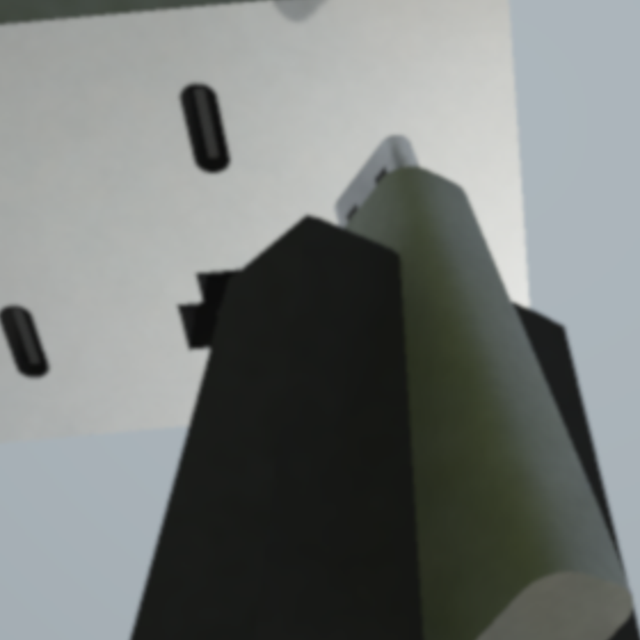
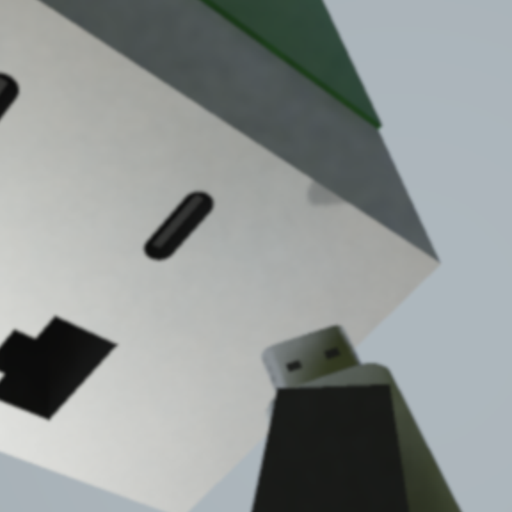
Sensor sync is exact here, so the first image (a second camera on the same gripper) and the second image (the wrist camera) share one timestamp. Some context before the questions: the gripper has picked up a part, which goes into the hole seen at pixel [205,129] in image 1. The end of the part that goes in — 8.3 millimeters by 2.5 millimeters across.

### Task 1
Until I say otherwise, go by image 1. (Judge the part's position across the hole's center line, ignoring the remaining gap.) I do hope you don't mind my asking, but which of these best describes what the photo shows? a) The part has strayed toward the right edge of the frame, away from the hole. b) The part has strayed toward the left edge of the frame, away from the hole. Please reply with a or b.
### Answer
a
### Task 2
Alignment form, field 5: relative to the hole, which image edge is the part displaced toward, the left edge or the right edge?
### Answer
Right edge
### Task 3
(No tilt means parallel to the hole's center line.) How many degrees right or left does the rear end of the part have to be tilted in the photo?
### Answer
11° left.
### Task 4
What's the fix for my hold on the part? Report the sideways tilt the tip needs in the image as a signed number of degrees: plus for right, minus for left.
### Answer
11°
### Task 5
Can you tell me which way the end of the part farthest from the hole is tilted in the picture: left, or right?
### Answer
Right
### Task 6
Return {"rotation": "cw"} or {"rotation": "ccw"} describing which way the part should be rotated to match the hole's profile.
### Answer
{"rotation": "ccw"}
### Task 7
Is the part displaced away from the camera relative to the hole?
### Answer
No
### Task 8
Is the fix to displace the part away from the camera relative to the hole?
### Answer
Yes
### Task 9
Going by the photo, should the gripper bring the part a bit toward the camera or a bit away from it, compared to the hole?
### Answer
A bit away from the camera, 3 mm.
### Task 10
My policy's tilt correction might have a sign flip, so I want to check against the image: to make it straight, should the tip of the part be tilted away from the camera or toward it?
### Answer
The tip should be tilted toward the camera.
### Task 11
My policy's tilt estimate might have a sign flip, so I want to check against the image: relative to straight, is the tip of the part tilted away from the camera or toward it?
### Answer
The tip is tilted away from the camera.
